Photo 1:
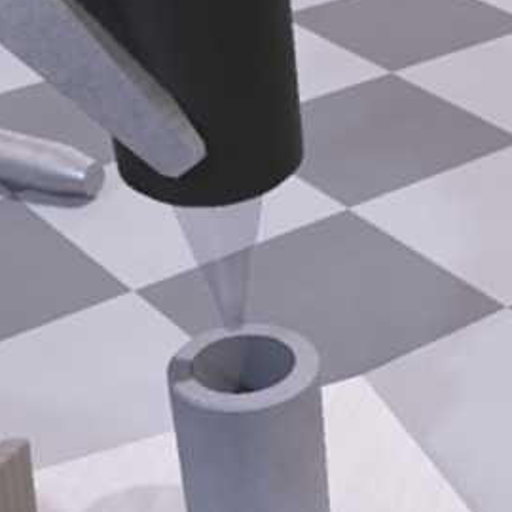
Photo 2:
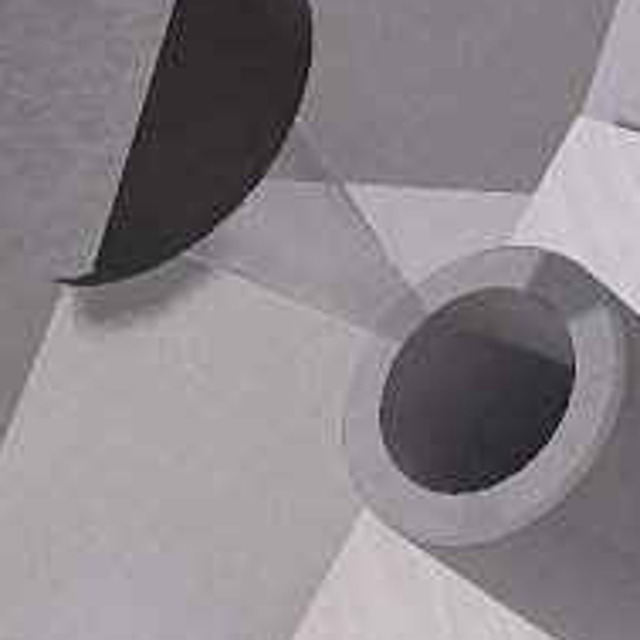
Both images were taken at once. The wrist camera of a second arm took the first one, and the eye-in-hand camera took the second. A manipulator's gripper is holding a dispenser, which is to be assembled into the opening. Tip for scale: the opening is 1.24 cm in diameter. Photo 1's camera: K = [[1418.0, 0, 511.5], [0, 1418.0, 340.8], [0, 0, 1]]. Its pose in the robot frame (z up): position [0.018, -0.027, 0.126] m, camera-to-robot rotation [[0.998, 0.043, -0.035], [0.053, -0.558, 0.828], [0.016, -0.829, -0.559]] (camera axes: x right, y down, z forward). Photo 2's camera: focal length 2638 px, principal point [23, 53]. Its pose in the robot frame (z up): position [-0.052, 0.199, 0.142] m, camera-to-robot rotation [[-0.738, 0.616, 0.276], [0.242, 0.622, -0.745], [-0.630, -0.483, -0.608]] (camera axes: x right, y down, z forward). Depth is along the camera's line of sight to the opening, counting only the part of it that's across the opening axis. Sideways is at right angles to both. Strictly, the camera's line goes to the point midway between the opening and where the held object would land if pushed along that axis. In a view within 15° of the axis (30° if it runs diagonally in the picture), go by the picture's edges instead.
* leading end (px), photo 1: [234, 325]
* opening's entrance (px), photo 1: [243, 363]
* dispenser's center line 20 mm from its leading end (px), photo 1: [214, 176]
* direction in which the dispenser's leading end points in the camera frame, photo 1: [-0.01, 0.79, 0.61]
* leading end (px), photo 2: [409, 323]
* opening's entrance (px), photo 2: [475, 389]
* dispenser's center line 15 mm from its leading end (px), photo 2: [242, 186]
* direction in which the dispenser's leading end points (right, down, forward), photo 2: [0.64, 0.52, 0.56]
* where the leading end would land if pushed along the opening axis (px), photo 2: [470, 370]
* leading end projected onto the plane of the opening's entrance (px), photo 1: [239, 369]

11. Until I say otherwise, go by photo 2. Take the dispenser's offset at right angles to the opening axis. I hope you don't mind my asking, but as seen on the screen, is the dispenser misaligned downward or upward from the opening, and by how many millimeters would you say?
Upward, 0.6 mm

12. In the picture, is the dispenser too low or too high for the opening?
It's too high in the picture.

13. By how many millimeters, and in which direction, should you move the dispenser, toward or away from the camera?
1.1 mm toward the camera

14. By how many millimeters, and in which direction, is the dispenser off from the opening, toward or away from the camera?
1.1 mm away from the camera

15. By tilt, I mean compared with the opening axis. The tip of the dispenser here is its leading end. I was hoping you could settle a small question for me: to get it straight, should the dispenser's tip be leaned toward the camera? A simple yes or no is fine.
No

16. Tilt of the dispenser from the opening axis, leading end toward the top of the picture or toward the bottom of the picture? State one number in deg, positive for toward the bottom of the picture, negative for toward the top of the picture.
1

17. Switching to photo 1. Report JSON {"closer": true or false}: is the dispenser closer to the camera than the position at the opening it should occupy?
{"closer": true}
